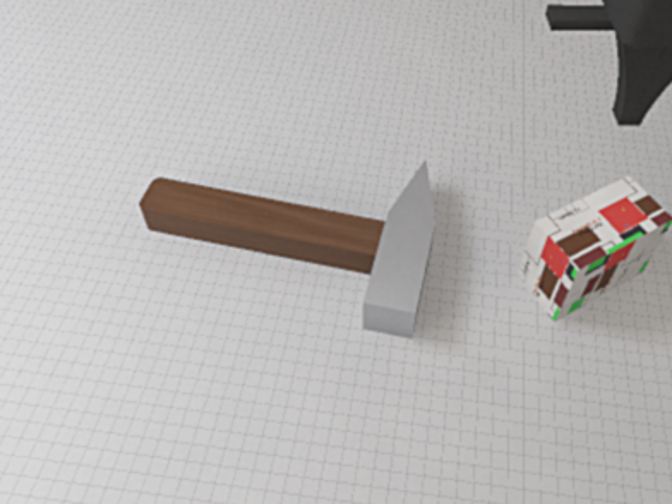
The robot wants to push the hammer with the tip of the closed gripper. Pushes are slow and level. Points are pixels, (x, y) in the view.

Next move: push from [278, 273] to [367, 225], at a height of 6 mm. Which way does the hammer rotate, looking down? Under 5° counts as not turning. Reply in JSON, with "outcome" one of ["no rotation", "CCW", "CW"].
{"outcome": "CW"}
